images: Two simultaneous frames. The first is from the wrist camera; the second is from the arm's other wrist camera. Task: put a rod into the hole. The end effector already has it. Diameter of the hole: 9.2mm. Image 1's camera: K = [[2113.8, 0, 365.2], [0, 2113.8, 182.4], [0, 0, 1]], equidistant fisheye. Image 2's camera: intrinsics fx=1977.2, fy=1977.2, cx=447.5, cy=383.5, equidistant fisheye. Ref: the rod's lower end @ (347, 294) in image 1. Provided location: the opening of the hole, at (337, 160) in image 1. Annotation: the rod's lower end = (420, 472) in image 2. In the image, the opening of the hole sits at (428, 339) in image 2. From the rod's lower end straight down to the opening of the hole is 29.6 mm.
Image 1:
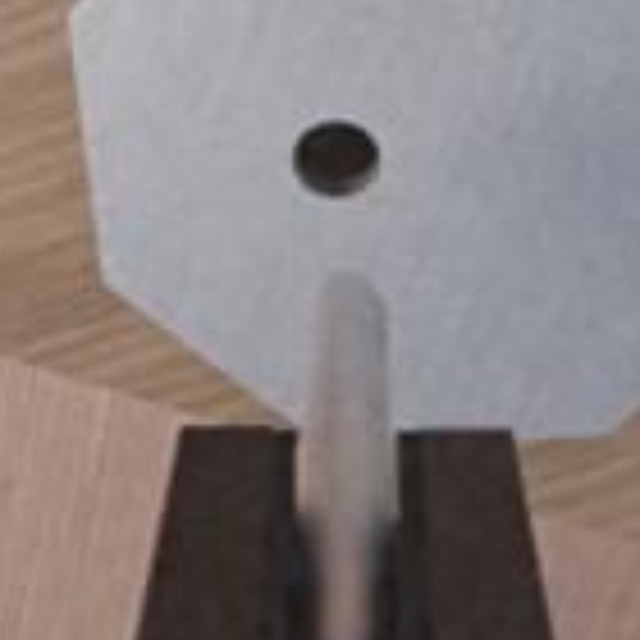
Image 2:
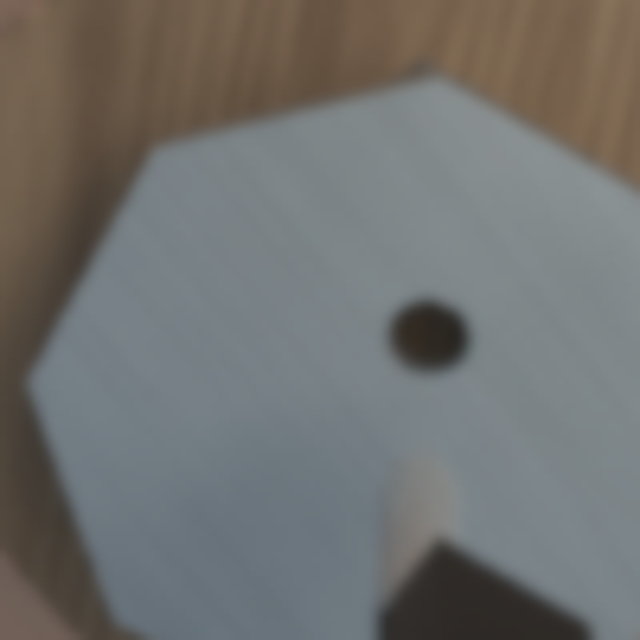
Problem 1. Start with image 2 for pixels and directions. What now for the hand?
Swing the rod's tail end 2° left and 3° to the near side, pivoting on its tip. Move the rod 0.8 mm left and 2.6 mm to the near side. Then slide it straight in.
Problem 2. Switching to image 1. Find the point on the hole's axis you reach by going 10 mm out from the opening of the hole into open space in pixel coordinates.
(334, 207)
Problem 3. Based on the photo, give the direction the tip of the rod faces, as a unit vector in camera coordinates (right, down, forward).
[0.00, -0.43, 0.90]
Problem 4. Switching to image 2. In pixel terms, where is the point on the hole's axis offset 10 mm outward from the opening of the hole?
(424, 373)
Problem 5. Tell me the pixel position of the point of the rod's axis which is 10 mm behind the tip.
(420, 521)
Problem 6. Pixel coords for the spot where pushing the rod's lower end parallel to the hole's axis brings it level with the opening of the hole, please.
(433, 361)
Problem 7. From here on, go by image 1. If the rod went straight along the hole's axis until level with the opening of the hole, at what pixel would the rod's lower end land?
(355, 145)
